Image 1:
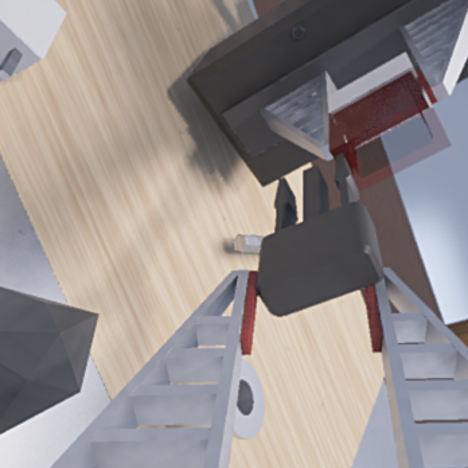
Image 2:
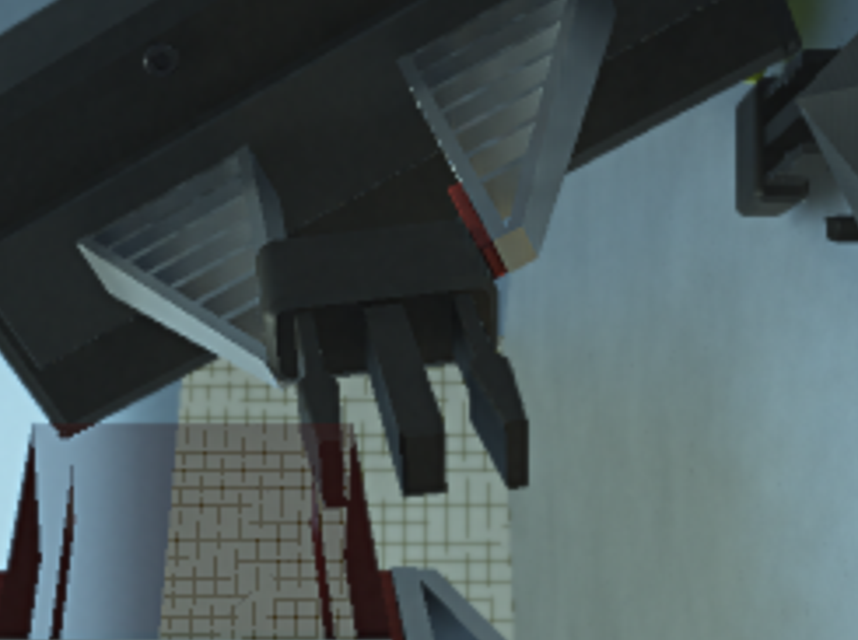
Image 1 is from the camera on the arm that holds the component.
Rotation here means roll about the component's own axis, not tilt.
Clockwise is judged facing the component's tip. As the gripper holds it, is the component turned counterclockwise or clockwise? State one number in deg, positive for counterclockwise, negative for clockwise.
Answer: -24
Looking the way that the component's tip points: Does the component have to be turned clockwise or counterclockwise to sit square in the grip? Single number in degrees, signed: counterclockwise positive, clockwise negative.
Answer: -24
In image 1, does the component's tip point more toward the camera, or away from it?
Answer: Away
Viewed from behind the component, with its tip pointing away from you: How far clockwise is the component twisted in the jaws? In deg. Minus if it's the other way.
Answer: -24
